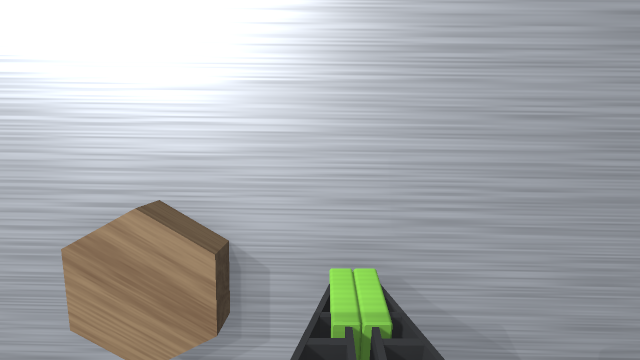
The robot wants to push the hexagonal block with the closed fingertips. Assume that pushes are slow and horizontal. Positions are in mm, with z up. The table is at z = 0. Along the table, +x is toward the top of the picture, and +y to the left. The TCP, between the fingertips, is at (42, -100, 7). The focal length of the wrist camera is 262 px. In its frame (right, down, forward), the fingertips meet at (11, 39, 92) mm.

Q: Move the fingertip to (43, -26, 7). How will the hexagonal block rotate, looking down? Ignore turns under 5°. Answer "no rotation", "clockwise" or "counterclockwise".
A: no rotation
